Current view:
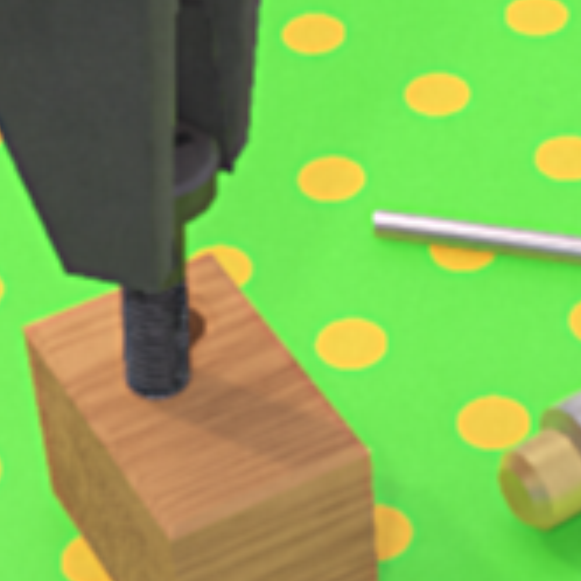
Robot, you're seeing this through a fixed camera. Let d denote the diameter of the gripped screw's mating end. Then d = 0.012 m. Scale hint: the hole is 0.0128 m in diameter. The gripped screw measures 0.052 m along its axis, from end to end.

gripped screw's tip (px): (157, 378)
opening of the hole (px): (170, 320)
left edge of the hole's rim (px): (135, 324)
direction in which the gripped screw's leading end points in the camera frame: [-0.05, 0.73, 0.68]
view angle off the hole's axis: 47°
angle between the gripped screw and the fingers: 6°
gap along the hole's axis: 0.5 mm
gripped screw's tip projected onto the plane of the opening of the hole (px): (157, 380)
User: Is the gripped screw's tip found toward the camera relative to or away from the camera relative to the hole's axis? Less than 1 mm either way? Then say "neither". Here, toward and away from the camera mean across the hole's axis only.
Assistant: toward
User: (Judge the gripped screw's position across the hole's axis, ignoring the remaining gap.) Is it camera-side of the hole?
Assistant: Yes.
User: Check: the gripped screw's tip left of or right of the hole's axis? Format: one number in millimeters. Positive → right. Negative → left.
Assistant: -3.6
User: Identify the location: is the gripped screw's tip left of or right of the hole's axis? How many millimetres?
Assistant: left, 3.6 mm
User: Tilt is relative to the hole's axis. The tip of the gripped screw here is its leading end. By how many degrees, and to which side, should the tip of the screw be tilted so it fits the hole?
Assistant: 4° to the right
